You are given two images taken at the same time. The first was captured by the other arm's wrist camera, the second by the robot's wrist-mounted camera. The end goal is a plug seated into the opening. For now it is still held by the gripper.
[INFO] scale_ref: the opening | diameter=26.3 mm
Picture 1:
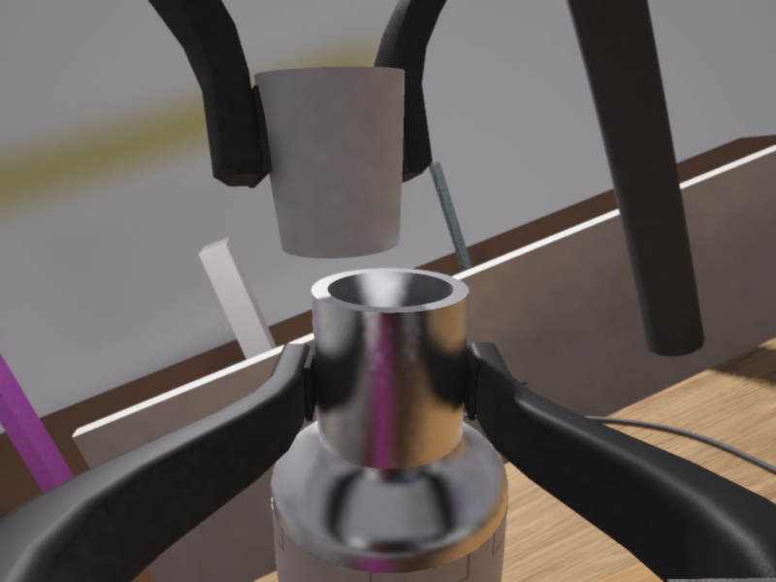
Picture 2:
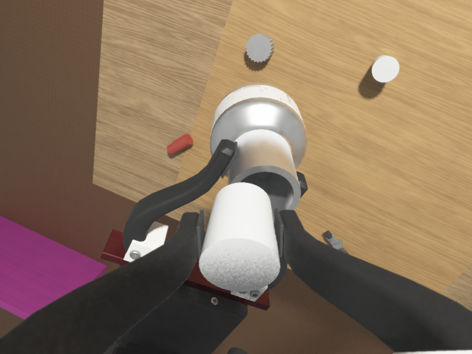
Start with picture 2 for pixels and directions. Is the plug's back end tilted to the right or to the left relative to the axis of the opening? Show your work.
Leading end at [242, 205]
30 mm back along its center line: [239, 263]
If it were straight, that would be at [243, 262]
The difference has a component of 3.9 px to the left
At about 2.97 px/mm, that's 3.9 / 2.97 = 1.3 mm
Its back end leans asin(1.3 / 30) = 2° that way, so its leading end points to the right
Final answer: Left

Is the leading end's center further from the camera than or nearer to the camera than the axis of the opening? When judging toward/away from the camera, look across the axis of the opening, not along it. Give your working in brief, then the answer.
Picture 2: leading end at [242, 205], opening at [263, 196]
Picture 1: leading end at [341, 243], opening at [390, 287]
Let g be the gap along the axis, d the offset away from picture 2's camera, and s the offset to the right in picture 2
s ≈ -9.4 mm
In picture 2 it looks 2.8 mm out along the axis: 0.63 g + 0.78 d + 0.04 s = 2.8
In picture 1 it looks 8.7 mm out along the axis: 0.96 g - 0.23 d + 0.15 s = 8.7
Solving: g = 9.6 mm, d = -3.7 mm
Final answer: Nearer
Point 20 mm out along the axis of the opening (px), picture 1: [390, 190]
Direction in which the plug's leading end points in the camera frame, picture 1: [0.03, 0.95, 0.31]
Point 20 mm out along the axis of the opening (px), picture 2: [267, 228]
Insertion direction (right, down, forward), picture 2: [0.00, -0.58, 0.82]
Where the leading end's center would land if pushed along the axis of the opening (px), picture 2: [242, 191]
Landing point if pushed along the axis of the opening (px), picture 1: [342, 290]

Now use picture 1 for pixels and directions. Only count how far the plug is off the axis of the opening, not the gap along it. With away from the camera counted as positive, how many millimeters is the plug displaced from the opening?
-1.6 mm

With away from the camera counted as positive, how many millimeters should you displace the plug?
1.6 mm
